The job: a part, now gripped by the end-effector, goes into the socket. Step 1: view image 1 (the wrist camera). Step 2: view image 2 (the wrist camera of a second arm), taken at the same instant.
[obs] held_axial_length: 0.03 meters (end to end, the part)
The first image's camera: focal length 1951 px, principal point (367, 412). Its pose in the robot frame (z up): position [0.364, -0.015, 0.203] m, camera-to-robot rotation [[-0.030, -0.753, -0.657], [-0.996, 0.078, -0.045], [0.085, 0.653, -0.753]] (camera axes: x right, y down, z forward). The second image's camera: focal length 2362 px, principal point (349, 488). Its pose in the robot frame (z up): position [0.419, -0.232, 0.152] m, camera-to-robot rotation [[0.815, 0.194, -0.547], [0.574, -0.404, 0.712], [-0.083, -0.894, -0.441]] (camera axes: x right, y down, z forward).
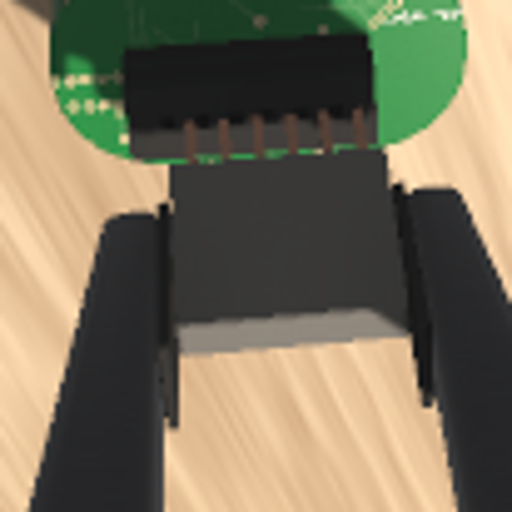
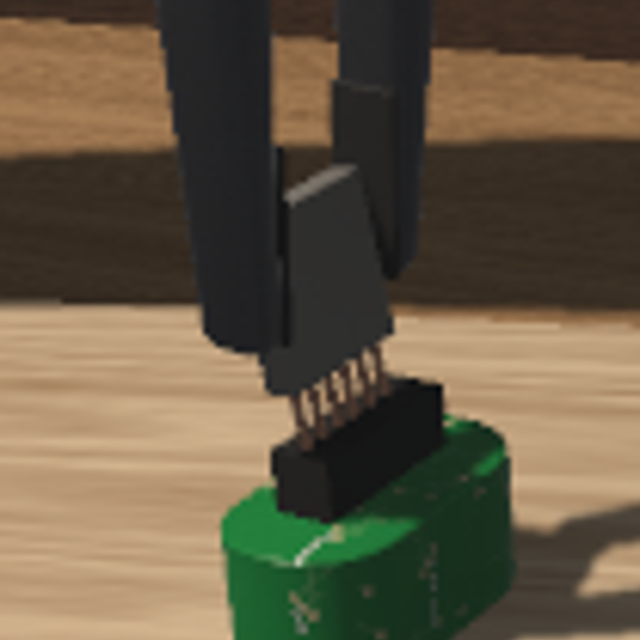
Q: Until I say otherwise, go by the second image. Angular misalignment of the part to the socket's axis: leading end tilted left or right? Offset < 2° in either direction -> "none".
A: Right
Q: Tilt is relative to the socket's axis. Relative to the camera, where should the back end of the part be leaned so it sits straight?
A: Toward the camera
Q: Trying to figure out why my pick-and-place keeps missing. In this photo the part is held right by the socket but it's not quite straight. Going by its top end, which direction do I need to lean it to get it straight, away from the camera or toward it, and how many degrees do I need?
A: Toward the camera, 6°
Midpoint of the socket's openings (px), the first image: (252, 118)
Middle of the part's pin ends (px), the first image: (273, 119)
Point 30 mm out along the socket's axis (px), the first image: (265, 292)
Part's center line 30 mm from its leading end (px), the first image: (293, 332)
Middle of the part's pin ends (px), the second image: (347, 420)
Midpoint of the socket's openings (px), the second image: (358, 416)
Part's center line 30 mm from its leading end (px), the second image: (292, 196)
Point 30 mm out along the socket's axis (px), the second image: (338, 194)
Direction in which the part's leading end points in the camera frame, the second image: [0.22, 0.91, 0.35]
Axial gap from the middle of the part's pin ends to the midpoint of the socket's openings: 0.3 mm
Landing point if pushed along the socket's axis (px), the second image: (347, 422)
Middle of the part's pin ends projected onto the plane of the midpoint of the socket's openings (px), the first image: (273, 118)
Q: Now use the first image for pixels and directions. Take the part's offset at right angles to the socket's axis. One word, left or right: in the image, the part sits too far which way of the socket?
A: right
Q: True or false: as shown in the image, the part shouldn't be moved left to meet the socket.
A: False
